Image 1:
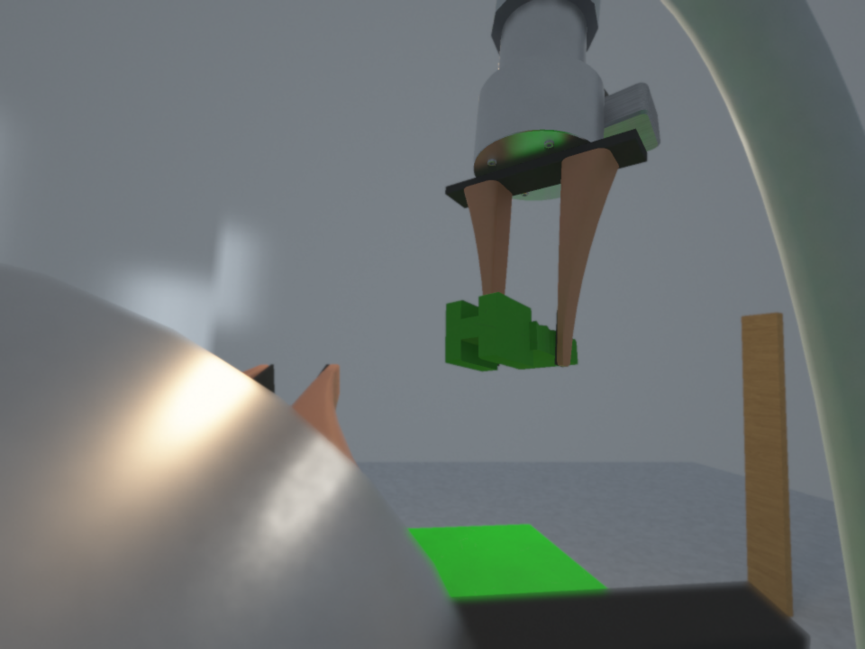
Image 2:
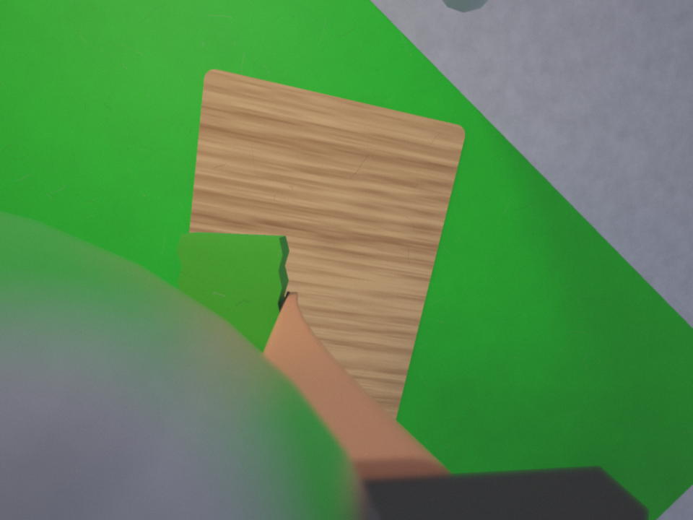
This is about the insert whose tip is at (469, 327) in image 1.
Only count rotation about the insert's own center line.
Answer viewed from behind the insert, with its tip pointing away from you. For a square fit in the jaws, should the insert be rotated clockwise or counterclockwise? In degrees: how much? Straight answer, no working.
Counterclockwise, 6 deg

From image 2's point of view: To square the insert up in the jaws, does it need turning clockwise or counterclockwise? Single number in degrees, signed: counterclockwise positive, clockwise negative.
6

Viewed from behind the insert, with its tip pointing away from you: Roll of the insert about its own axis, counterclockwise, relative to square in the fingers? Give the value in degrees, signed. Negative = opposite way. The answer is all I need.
-6
